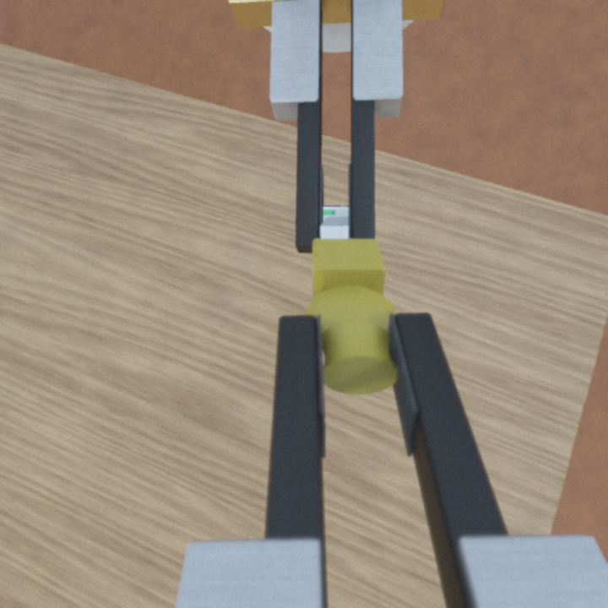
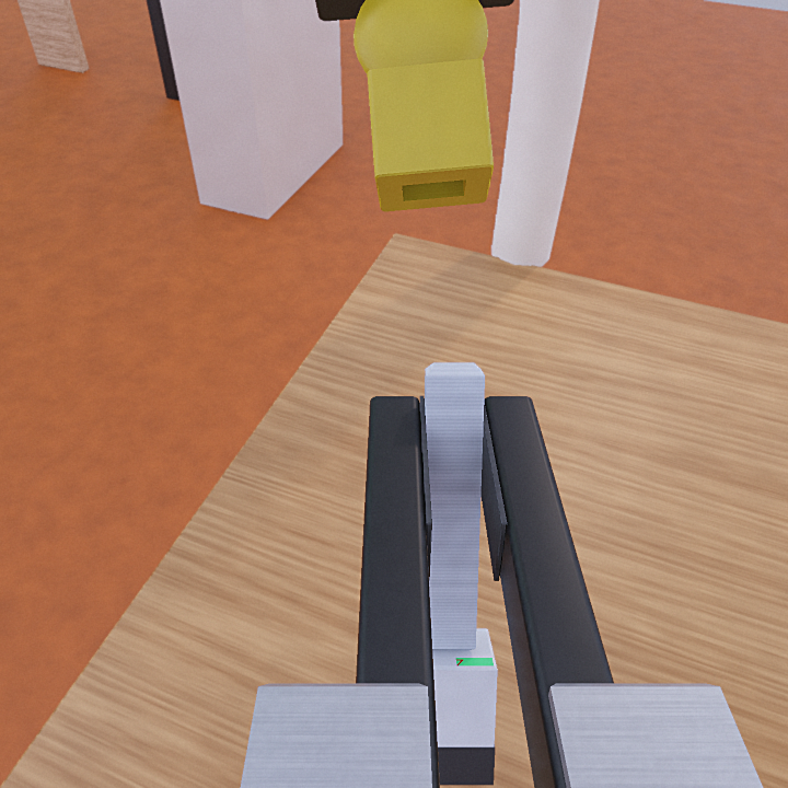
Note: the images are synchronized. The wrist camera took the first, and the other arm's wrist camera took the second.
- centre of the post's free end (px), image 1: (334, 234)
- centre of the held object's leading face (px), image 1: (344, 260)
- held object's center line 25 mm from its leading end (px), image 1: (349, 304)
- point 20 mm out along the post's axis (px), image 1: (332, 240)
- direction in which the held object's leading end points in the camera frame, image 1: [0.00, -0.56, 0.83]
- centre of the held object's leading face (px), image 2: (433, 190)
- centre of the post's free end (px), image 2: (454, 364)
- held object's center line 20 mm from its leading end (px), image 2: (424, 85)
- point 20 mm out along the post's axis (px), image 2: (456, 251)
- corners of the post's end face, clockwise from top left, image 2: (433, 362), (474, 362), (475, 366), (434, 366)
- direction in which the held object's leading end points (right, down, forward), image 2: [0.07, 0.99, -0.12]
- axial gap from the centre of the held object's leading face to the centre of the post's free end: 30 mm
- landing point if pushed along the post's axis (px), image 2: (431, 358)
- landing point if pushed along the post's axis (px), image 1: (344, 248)
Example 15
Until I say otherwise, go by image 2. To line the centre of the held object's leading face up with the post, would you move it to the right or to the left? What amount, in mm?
right, 4 mm
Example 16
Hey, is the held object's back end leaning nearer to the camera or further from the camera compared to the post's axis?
further
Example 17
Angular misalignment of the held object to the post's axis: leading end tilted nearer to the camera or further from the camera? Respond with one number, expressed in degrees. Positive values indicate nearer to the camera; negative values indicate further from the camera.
+21
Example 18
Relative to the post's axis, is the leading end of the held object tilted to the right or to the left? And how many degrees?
right, 6 deg
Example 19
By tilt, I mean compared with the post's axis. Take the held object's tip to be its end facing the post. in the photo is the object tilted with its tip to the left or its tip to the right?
right
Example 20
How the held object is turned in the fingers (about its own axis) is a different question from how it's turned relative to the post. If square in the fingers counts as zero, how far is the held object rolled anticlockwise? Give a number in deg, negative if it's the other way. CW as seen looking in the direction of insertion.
-2
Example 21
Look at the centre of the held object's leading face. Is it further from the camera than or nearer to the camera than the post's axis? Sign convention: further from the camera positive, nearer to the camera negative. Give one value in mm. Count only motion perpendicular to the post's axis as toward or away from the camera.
+5
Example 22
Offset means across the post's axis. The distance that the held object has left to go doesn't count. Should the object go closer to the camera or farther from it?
Closer
